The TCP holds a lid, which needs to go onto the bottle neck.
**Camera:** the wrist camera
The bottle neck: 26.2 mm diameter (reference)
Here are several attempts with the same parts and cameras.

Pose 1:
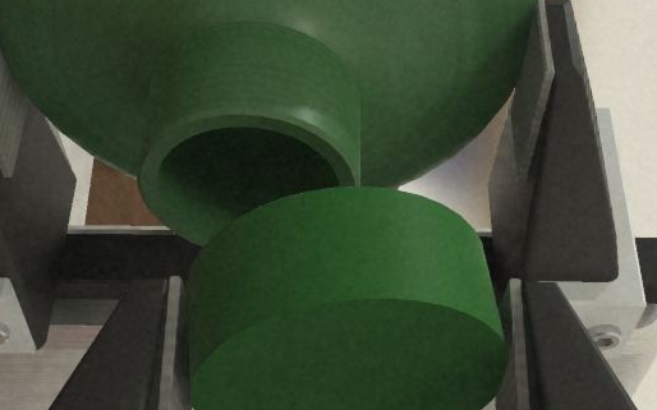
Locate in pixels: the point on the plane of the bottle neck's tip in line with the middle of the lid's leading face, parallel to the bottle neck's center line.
(338, 191)
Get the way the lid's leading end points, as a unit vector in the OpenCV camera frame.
[-0.10, -0.83, 0.54]

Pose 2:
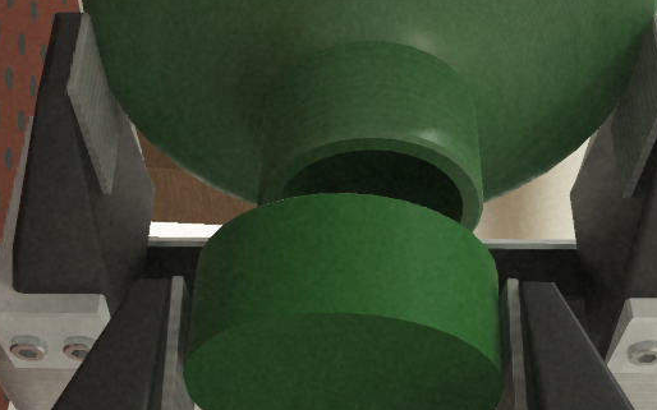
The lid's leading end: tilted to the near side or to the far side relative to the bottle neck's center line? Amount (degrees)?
near side, 3°
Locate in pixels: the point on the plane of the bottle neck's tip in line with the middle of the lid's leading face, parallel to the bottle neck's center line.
(347, 208)
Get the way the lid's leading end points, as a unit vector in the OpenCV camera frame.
[0.04, -0.87, 0.50]

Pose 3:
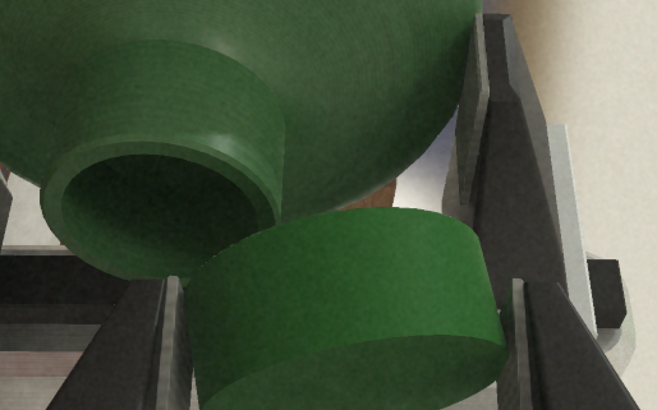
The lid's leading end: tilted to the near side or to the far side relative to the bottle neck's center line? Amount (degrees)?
near side, 11°
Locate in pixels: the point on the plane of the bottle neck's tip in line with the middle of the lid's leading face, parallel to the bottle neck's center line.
(333, 238)
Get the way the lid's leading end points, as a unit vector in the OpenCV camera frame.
[-0.18, -0.92, 0.35]
